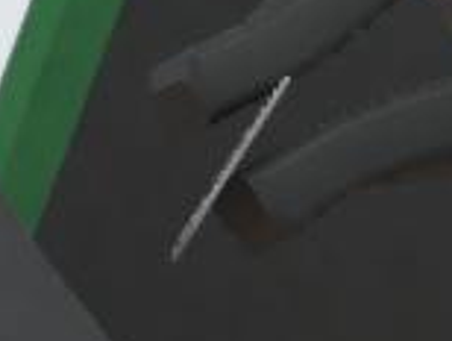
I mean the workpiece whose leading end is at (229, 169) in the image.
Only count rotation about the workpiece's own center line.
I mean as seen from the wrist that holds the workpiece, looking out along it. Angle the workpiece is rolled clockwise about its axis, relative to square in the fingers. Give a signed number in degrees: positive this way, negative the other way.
30

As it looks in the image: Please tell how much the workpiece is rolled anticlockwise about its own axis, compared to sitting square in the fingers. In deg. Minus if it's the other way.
30
